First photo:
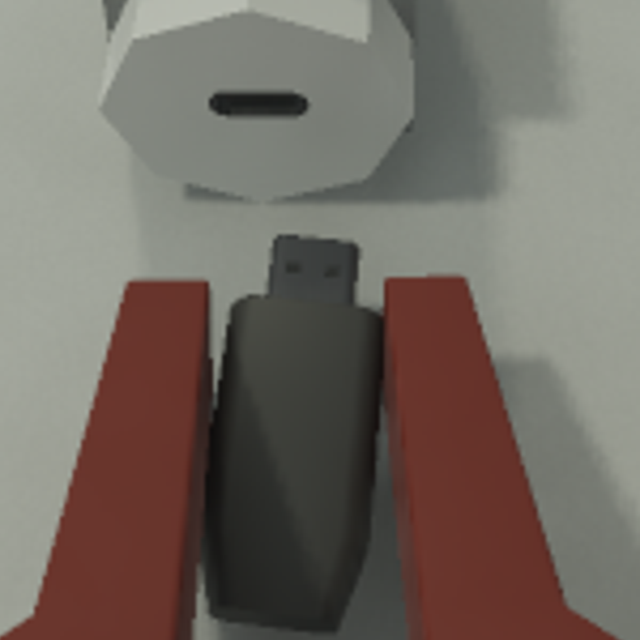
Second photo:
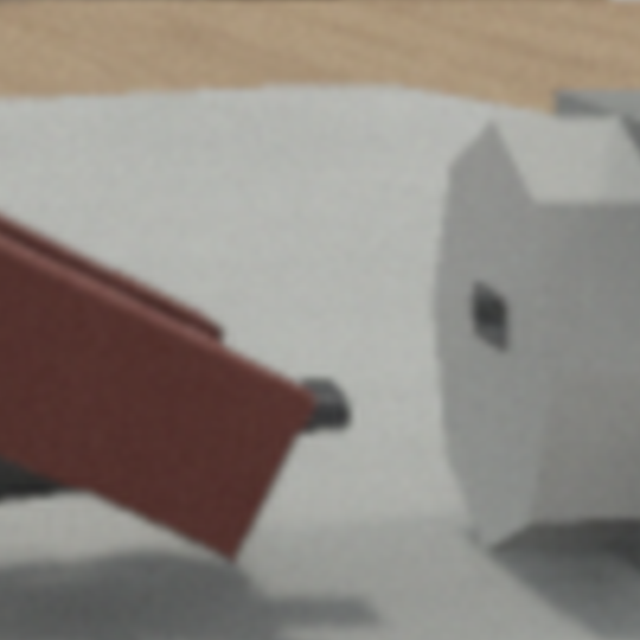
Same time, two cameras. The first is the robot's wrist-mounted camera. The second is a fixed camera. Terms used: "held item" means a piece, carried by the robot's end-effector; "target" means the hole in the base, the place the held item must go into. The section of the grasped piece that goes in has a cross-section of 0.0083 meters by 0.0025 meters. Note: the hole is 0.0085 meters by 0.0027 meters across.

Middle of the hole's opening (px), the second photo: (490, 316)
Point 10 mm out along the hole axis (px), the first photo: (252, 190)
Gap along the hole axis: 12.5 mm
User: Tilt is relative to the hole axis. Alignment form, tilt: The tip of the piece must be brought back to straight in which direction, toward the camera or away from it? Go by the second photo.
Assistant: The tip must be brought back 5° away from the camera.
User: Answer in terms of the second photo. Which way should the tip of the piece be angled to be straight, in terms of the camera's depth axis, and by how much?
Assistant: Away from the camera, 5°
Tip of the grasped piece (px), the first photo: (316, 242)
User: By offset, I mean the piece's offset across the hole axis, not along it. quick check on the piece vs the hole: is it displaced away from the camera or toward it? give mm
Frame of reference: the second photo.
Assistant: toward the camera, 5.1 mm
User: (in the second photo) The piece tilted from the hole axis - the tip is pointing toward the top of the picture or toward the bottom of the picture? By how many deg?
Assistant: Up, 4°
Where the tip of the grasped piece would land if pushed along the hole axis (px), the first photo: (321, 133)
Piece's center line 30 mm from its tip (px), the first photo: (276, 586)
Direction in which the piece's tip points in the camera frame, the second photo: [0.98, -0.08, 0.19]
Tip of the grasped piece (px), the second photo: (342, 402)
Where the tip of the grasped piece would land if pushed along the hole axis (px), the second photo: (513, 395)
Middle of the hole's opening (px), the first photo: (258, 104)
